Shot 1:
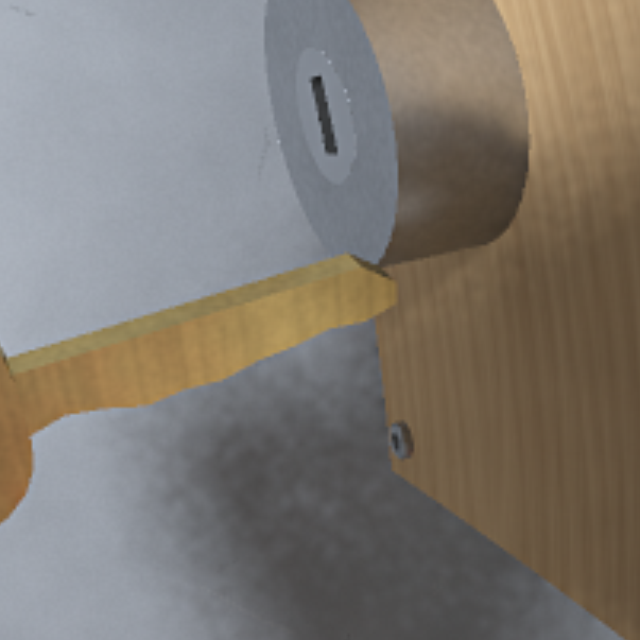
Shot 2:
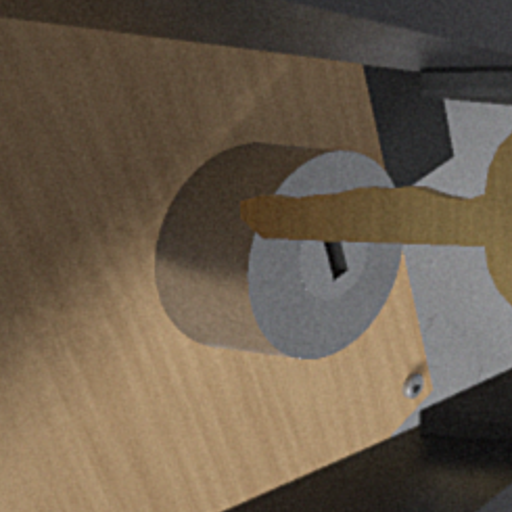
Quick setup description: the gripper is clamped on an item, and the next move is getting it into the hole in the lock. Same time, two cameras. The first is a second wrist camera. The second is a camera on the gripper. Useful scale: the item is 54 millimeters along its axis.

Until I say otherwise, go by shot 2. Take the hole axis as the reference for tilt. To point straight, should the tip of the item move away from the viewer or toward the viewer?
toward
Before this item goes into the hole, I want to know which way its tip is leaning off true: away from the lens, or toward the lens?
Away from the lens
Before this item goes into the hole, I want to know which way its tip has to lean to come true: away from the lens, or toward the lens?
Toward the lens
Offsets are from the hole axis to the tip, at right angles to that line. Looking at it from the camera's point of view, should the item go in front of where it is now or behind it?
behind
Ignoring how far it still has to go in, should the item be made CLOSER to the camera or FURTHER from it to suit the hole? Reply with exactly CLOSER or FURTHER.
FURTHER
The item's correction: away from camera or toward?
Away from the camera.
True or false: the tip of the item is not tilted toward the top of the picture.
True
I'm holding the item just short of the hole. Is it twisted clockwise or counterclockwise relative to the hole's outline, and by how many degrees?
Clockwise, 23 degrees.
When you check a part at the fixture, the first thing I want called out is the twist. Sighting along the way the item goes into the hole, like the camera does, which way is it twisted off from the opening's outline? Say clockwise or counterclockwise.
clockwise
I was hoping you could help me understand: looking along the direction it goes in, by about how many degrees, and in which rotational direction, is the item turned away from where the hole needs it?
23° clockwise
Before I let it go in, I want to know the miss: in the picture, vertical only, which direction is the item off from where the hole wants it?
Up
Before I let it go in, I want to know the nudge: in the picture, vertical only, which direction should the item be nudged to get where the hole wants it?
Down
